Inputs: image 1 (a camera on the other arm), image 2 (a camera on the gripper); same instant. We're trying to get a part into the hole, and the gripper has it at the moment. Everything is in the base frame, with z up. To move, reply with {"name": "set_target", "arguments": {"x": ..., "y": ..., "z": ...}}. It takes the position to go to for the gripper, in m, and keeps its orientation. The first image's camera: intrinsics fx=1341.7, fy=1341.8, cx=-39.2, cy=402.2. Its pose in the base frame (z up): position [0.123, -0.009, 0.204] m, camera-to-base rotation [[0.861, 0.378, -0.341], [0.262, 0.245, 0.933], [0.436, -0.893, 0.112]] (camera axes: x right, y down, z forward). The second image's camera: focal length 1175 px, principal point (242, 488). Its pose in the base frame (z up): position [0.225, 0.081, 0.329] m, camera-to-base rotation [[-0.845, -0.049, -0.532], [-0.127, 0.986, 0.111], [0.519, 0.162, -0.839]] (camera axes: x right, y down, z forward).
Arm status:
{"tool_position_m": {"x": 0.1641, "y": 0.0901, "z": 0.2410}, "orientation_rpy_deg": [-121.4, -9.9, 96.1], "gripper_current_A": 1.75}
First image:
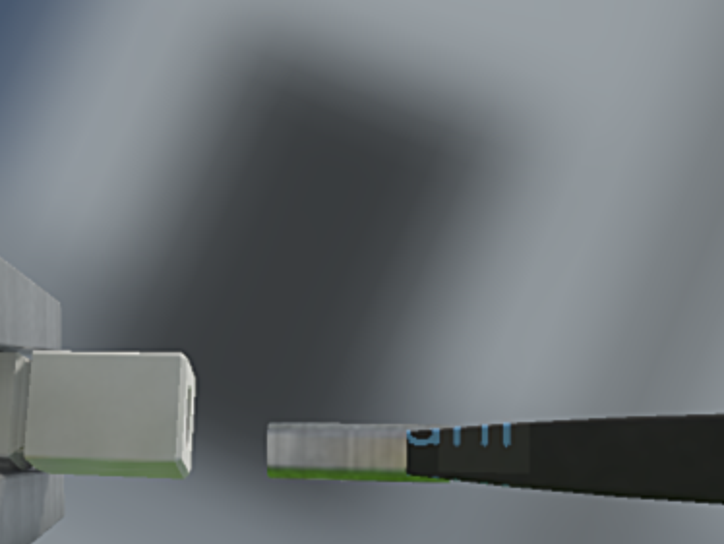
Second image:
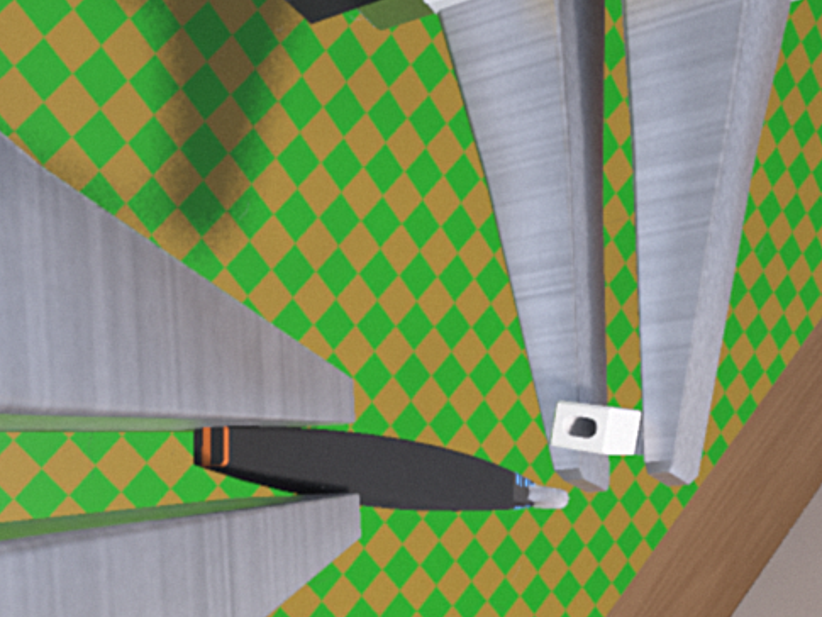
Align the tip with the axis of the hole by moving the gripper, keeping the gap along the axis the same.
{"name": "set_target", "arguments": {"x": 0.1640, "y": 0.0805, "z": 0.2411}}
